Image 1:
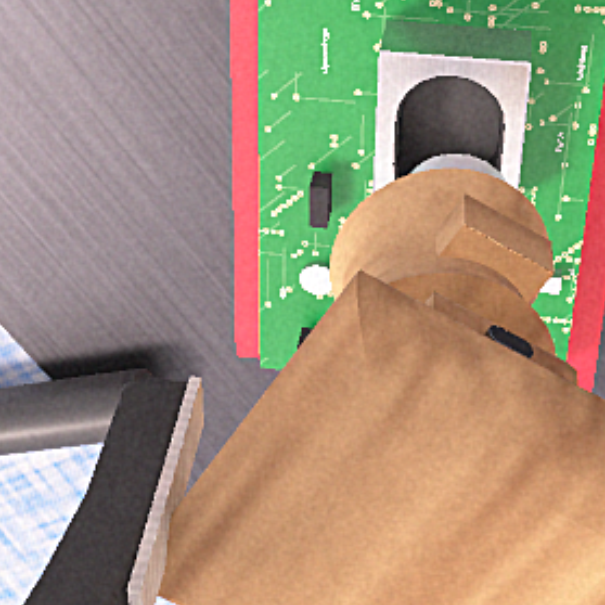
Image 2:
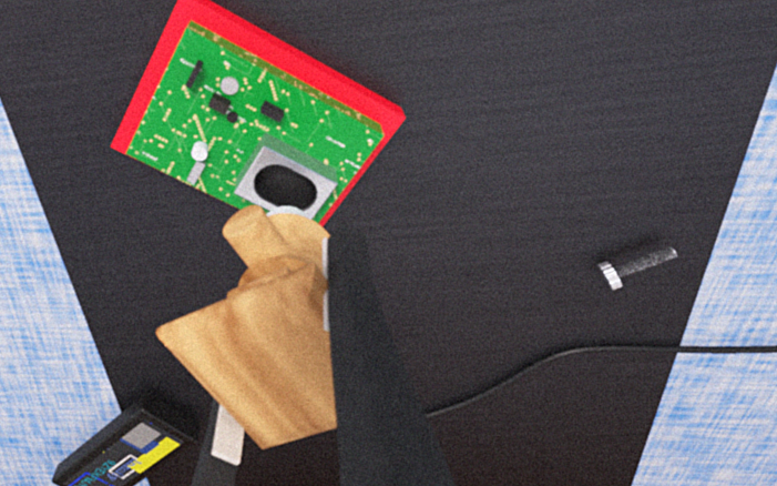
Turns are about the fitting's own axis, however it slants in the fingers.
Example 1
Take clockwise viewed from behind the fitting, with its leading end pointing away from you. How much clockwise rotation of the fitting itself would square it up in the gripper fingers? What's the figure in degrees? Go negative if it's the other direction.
-29
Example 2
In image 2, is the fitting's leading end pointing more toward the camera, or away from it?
Away
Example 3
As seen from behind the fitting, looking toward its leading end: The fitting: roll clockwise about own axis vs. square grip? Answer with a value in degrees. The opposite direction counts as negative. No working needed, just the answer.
29
